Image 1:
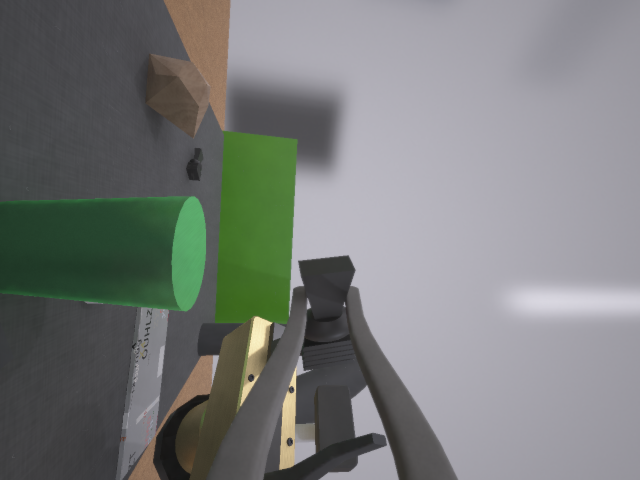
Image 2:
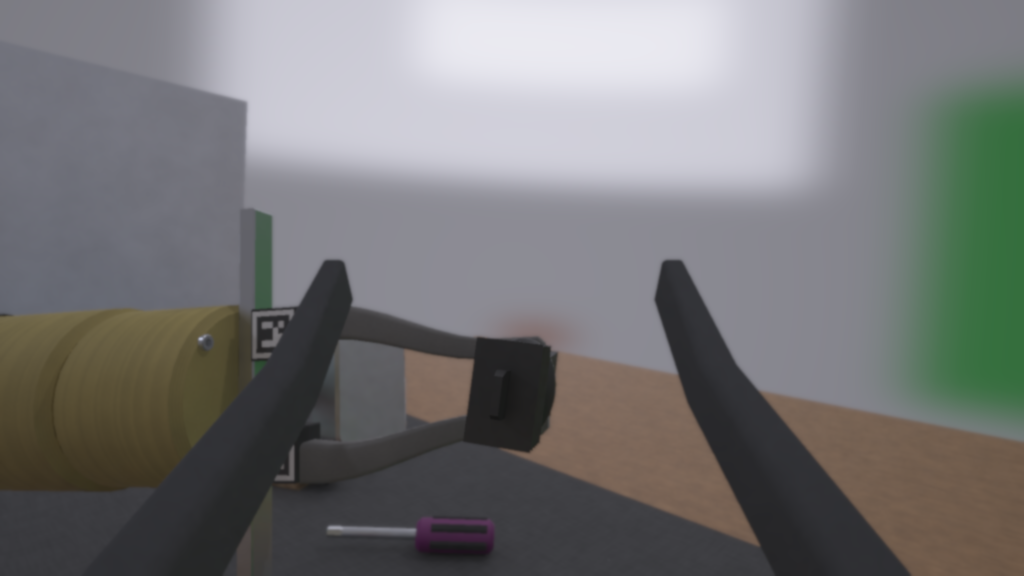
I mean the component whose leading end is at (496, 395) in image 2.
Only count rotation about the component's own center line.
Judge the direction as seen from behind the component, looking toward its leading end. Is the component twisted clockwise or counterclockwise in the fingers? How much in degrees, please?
10° counterclockwise
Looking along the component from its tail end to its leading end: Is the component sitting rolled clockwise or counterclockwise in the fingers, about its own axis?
counterclockwise
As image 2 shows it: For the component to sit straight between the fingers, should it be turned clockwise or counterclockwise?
counterclockwise
